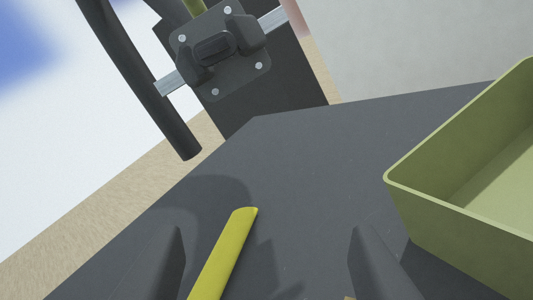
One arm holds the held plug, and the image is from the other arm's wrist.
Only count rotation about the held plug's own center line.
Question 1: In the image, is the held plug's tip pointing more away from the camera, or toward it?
toward
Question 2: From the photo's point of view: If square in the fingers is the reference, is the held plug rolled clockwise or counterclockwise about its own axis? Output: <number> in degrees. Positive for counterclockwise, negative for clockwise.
-5.7
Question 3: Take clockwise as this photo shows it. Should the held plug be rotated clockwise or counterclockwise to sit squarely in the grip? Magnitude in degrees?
counterclockwise, 5.7°
